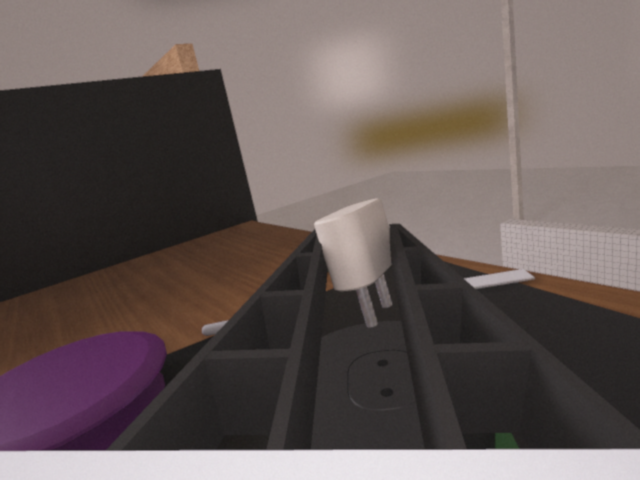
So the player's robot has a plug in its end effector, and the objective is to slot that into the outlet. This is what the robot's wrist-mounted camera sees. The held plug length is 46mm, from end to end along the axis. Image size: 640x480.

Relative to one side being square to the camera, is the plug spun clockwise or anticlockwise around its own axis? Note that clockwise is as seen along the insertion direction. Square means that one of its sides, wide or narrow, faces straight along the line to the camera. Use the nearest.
Clockwise
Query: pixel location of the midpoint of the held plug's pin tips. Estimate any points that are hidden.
(380, 315)
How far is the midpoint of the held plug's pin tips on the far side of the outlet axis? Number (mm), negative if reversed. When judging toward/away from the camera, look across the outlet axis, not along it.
+9.4
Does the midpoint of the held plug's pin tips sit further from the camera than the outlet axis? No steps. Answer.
Yes
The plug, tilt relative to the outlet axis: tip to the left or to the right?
Right
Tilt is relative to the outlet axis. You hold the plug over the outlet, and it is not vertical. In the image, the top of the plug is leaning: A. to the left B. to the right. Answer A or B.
A
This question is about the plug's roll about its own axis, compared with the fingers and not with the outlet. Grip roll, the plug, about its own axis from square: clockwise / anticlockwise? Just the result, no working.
Clockwise
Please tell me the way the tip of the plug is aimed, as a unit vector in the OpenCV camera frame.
[0.29, 0.95, 0.13]
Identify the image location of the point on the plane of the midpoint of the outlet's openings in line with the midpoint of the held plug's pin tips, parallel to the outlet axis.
(388, 362)
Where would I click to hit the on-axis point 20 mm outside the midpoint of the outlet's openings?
(377, 333)
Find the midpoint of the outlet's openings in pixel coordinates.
(384, 376)
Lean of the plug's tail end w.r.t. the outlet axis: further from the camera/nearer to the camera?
Further
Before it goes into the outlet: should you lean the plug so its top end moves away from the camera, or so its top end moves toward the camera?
toward
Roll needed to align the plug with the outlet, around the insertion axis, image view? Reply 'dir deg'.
ccw 22
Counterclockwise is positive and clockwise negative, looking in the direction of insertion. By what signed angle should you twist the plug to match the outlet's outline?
+22°
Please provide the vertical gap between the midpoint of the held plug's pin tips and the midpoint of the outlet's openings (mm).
22.3 mm
